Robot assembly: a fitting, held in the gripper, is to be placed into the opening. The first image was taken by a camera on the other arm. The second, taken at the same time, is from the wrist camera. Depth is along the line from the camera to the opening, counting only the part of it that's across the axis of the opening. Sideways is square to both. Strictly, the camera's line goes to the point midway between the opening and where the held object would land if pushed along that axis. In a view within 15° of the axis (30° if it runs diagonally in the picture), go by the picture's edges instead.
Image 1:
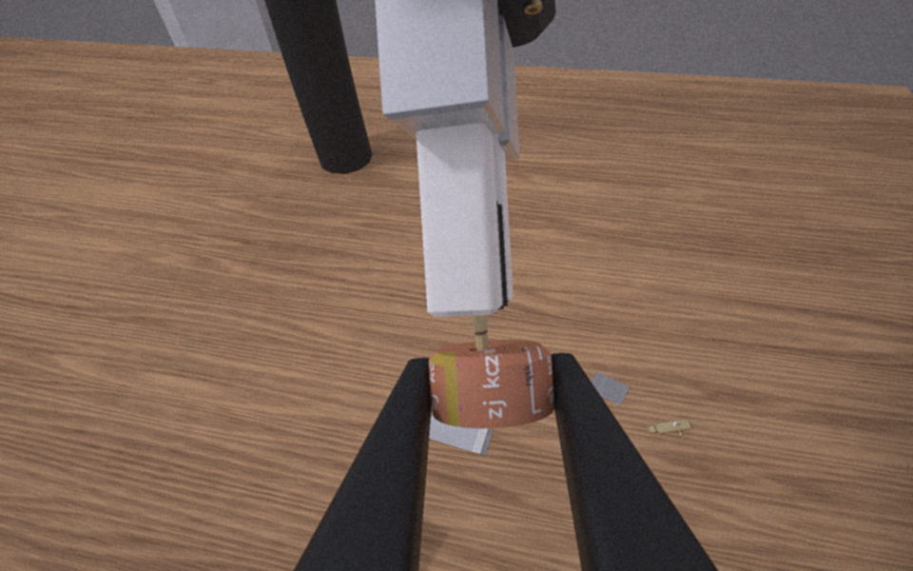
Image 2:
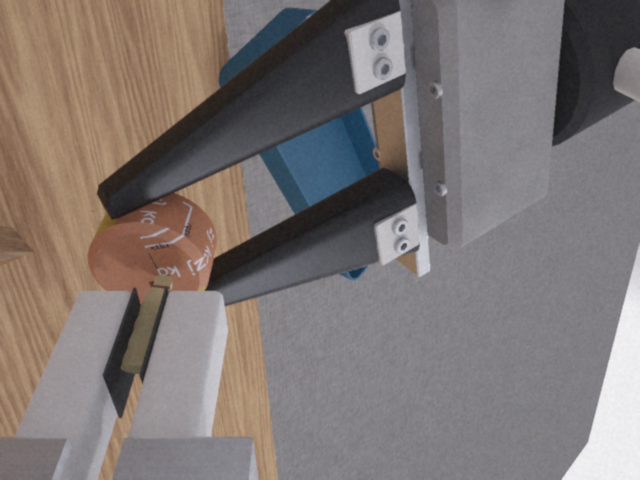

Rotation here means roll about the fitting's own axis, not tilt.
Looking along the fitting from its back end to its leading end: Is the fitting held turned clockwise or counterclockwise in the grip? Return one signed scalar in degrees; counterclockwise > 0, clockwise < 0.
-9
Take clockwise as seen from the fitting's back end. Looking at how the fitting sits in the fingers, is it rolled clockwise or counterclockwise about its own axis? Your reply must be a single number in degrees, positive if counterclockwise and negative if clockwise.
-9
